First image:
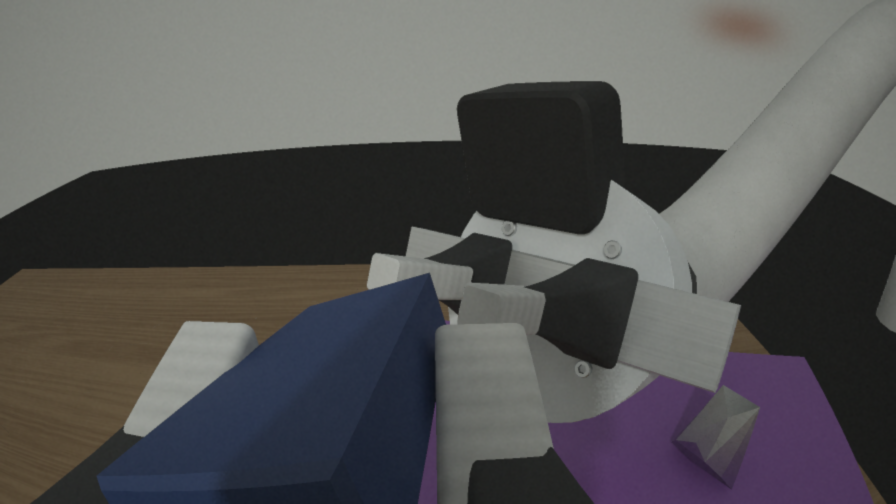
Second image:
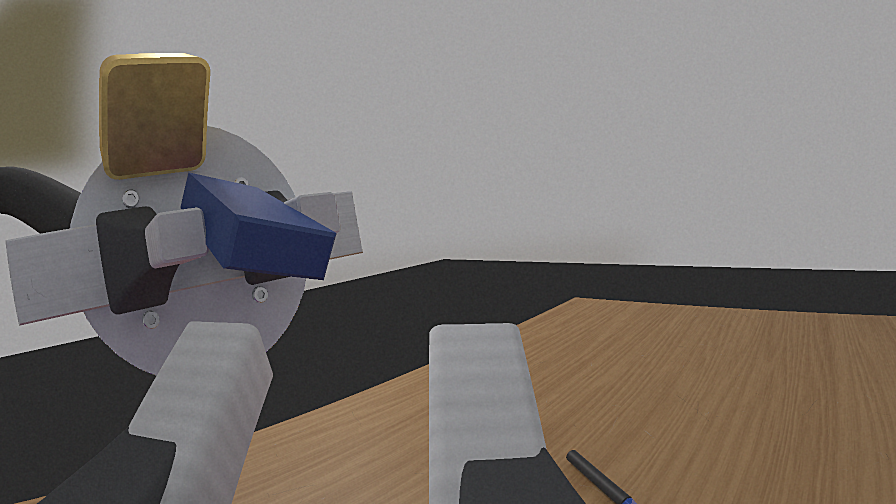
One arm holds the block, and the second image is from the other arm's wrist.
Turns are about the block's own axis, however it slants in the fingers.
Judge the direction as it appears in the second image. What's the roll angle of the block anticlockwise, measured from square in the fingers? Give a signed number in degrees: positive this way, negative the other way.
-16
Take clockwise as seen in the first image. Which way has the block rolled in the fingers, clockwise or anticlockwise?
Anticlockwise
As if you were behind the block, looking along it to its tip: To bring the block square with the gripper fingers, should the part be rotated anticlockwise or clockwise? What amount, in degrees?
Clockwise, 16 deg
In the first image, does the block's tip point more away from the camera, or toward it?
Away
